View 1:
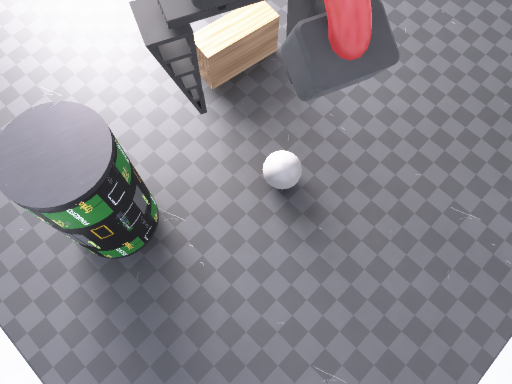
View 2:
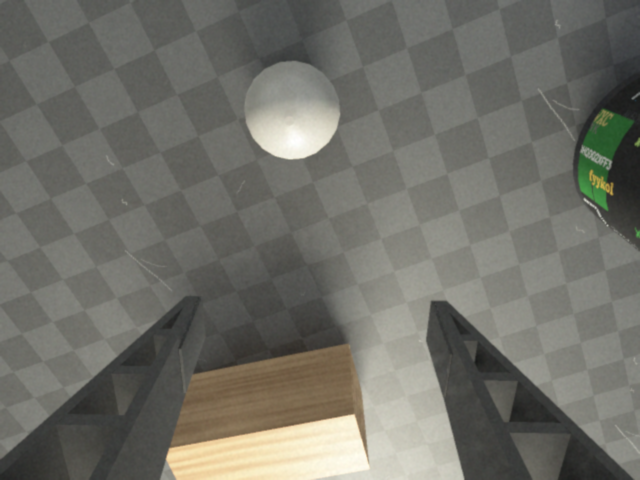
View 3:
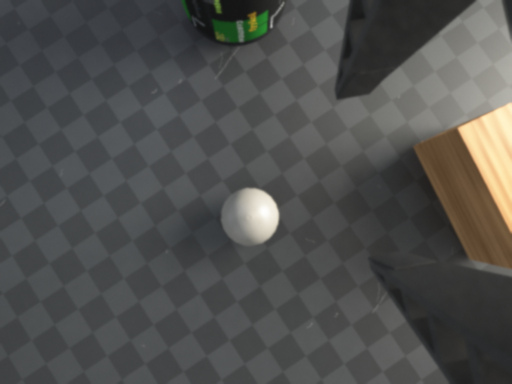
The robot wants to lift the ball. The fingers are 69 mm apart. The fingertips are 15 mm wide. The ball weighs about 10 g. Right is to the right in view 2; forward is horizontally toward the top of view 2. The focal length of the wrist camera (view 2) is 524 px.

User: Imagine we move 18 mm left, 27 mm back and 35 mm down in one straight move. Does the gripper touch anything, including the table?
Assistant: No

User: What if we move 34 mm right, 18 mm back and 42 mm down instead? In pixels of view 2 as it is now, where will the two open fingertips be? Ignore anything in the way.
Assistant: (315, 296) and (489, 299)

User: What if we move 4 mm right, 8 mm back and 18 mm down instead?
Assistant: (227, 307) and (427, 311)

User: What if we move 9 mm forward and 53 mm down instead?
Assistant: (229, 222) and (405, 226)

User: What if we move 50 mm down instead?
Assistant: (230, 245) and (404, 249)

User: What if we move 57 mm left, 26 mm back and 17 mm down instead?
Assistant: (62, 352) and (255, 356)

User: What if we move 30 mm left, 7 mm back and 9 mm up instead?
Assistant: (101, 353) and (332, 357)
